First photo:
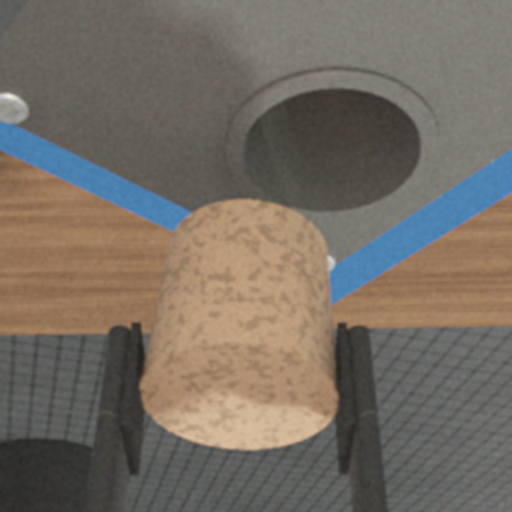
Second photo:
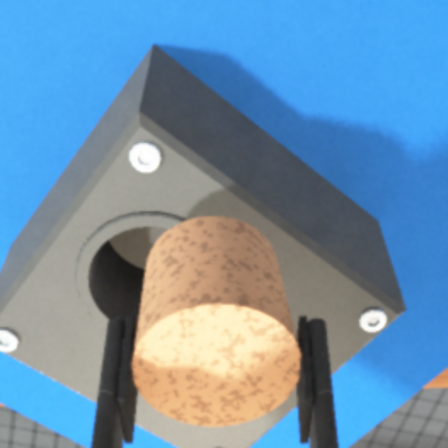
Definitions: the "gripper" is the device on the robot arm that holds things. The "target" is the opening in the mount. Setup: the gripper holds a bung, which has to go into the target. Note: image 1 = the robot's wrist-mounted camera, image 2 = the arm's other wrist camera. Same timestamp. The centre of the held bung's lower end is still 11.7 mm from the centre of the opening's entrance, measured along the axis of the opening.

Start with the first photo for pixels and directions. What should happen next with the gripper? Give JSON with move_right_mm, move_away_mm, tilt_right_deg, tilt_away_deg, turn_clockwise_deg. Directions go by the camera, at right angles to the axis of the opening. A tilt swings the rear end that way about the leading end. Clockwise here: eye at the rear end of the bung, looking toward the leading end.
{"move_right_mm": 13.0, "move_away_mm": -9.7, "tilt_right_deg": 2, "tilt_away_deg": 5, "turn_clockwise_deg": 0}
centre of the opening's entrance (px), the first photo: [331, 155]
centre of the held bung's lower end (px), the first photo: [248, 256]
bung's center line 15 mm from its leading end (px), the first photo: [243, 333]
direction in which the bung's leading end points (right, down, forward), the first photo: [0.05, -0.84, 0.54]
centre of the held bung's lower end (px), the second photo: [212, 272]
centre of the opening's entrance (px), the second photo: [153, 284]
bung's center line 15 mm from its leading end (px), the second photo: [214, 324]
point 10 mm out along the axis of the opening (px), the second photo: [150, 311]
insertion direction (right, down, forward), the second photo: [-0.01, -0.63, 0.77]
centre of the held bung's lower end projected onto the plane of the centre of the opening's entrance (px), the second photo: [212, 241]
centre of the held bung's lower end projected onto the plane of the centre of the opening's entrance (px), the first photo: [249, 197]

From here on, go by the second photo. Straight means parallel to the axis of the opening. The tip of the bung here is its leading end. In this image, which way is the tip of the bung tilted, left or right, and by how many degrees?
Left, 3 degrees

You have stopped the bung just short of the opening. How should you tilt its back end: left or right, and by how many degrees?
Left, 3°
